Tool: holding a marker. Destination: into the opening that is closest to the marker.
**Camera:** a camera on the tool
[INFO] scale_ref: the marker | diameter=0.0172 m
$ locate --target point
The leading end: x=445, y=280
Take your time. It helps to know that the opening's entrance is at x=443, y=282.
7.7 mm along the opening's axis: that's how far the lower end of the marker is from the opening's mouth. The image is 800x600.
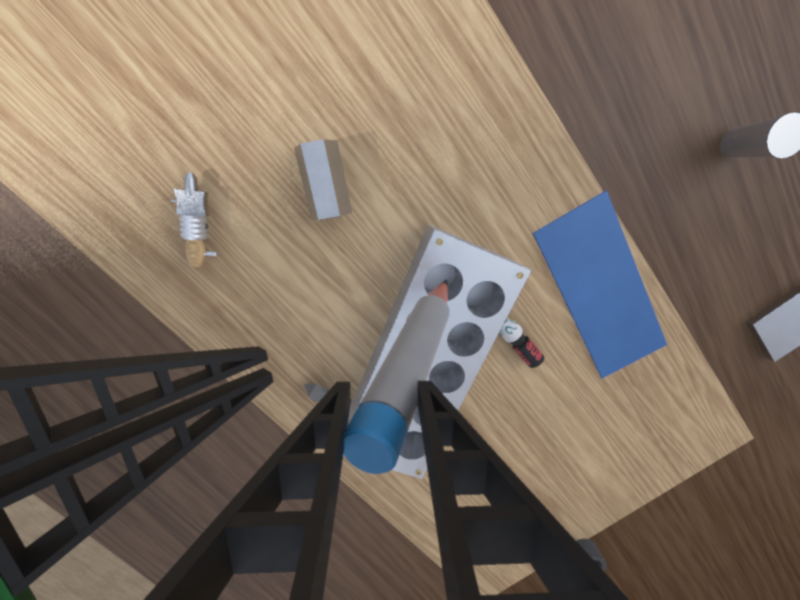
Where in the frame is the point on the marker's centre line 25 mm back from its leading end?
x=437, y=299

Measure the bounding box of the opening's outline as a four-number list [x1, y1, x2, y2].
[423, 263, 463, 301]

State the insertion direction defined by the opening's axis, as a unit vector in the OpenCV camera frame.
[-0.05, -0.29, 0.95]

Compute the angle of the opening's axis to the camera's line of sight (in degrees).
17°

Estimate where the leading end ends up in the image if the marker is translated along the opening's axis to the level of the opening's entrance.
x=443, y=277

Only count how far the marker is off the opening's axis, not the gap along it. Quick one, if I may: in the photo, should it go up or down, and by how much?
Down, 3.2 mm

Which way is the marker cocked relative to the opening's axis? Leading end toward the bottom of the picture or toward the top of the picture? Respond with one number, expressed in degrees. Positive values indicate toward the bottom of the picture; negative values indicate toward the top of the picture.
-9

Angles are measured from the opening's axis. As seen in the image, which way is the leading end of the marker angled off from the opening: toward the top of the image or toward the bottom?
top

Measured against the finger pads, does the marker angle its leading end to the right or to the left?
right
